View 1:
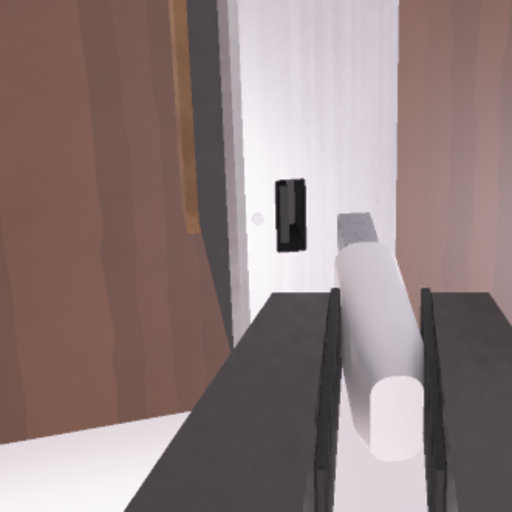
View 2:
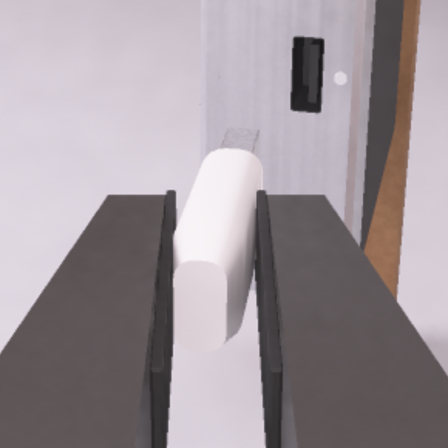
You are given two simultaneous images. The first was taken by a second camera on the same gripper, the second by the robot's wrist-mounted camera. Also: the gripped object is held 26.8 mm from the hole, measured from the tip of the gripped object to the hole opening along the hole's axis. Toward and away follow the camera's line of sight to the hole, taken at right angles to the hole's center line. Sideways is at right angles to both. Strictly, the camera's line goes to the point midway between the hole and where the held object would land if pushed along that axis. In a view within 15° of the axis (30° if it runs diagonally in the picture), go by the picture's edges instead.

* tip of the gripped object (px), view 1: (353, 251)
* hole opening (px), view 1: (290, 216)
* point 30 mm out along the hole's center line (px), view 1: (326, 295)
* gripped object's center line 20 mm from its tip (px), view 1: (372, 324)
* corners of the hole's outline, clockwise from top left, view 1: (274, 180), (305, 177), (307, 251), (276, 253)
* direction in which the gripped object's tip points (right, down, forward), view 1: [-0.13, -0.44, 0.89]
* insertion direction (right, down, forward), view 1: [-0.23, -0.39, 0.89]
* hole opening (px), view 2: (307, 75)
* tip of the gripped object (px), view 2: (242, 168)
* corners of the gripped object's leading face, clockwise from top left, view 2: (227, 126), (260, 128), (258, 209), (226, 207)
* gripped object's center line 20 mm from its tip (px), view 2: (224, 227)
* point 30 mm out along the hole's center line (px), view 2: (271, 149)
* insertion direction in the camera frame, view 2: [0.23, -0.39, 0.89]
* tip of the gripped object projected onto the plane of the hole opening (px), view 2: (277, 100)
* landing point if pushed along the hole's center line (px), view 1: (318, 186)
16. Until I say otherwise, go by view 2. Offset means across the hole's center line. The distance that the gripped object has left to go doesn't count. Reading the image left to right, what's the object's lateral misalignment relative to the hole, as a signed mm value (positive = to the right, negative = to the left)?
-2 mm
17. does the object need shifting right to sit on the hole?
yes
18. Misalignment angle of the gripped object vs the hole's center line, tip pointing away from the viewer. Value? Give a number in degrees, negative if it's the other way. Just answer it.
5
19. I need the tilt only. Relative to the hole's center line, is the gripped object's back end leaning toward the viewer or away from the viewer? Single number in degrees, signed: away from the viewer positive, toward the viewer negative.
-5
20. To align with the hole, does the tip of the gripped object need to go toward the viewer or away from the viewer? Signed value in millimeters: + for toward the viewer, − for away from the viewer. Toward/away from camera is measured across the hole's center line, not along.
6
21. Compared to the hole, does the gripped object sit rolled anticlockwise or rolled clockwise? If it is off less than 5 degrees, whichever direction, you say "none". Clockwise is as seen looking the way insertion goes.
none
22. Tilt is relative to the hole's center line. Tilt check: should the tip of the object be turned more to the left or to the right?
right
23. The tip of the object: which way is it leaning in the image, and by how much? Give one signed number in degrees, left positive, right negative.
4°
